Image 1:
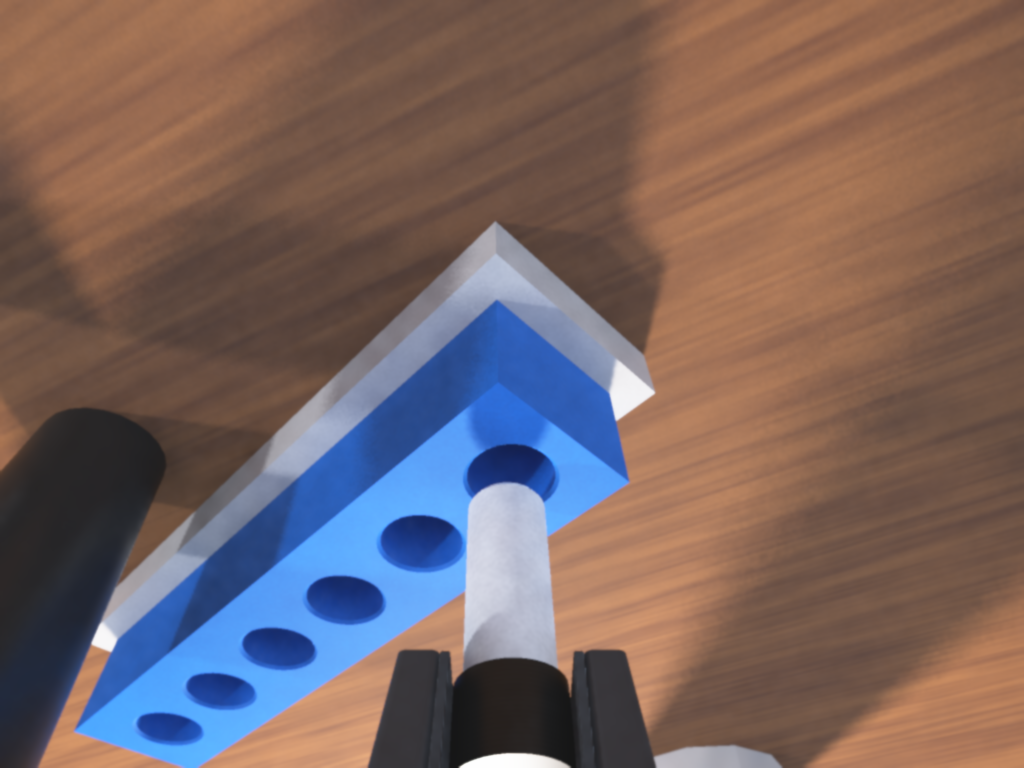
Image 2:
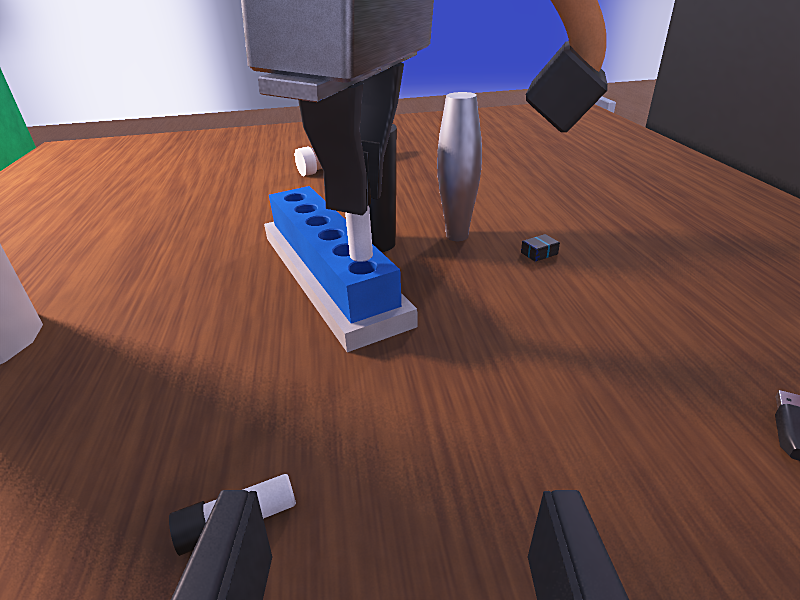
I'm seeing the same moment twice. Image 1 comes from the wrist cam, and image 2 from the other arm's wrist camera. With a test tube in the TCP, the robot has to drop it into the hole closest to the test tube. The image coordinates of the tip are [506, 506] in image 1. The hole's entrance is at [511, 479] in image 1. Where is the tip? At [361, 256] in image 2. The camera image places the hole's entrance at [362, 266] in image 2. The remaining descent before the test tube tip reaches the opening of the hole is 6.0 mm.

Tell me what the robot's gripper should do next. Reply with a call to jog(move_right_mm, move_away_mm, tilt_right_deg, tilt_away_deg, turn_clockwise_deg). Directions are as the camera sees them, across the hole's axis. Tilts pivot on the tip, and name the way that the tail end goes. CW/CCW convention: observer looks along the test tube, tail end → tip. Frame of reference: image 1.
jog(1.0, -0.5, 0, 0, 0)
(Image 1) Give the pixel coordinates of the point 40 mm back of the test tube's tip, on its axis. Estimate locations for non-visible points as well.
[512, 745]
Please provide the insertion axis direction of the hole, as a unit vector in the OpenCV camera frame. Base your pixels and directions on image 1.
[-0.03, -0.61, 0.79]
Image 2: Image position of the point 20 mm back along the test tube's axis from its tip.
[358, 224]
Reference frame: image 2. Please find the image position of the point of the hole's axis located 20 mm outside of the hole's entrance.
[359, 235]
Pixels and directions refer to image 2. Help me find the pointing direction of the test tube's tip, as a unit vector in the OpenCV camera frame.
[0.04, 0.83, 0.56]
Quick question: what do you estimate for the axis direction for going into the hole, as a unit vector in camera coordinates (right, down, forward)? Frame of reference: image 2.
[0.04, 0.83, 0.56]
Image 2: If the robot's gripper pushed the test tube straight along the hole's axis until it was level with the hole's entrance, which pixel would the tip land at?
[362, 265]
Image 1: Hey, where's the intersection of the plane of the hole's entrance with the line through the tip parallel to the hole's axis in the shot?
[505, 481]
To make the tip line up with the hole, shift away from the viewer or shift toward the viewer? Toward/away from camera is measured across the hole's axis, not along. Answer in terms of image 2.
toward
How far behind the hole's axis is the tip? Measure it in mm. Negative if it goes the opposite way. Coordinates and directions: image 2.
1
